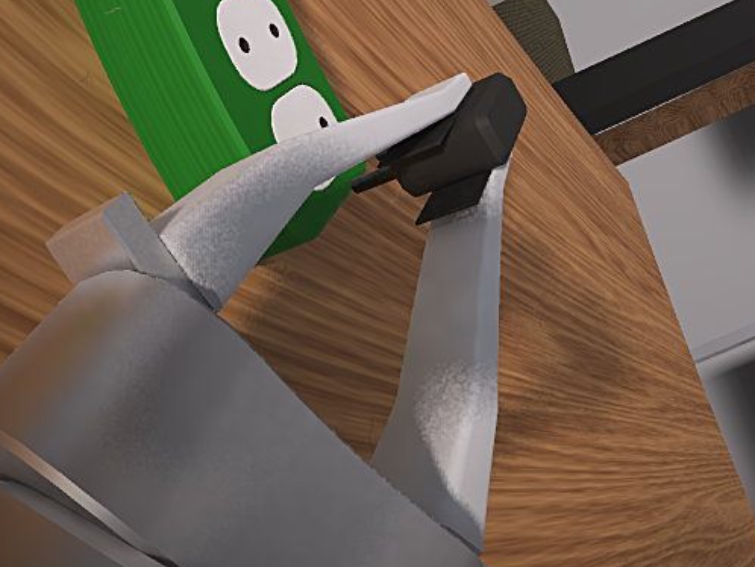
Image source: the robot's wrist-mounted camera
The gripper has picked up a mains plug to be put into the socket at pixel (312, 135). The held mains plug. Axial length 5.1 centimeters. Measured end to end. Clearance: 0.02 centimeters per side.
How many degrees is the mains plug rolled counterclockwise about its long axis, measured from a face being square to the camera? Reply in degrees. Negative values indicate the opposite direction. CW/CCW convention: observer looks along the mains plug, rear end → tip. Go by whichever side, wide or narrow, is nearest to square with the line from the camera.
18.6

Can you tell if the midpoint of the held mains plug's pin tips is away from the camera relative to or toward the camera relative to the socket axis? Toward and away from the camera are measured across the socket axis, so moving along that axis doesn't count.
away

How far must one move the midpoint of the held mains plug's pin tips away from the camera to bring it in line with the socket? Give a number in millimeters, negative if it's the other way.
-6.2

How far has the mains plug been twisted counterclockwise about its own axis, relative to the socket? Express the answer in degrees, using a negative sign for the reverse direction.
3.3

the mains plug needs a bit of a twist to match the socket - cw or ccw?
cw

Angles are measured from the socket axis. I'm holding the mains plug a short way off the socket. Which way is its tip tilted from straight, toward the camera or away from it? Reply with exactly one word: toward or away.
away

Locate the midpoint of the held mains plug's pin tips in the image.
(366, 170)

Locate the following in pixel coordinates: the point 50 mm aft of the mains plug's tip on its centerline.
(504, 114)

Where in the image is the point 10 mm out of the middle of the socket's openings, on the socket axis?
(337, 122)

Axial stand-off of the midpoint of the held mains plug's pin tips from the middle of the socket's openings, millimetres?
8.8 mm

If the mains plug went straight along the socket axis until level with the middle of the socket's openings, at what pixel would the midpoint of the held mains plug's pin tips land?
(344, 180)

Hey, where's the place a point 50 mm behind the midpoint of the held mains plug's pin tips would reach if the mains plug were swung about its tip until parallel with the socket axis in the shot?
(509, 106)

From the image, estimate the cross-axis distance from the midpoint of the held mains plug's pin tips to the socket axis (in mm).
17.5 mm
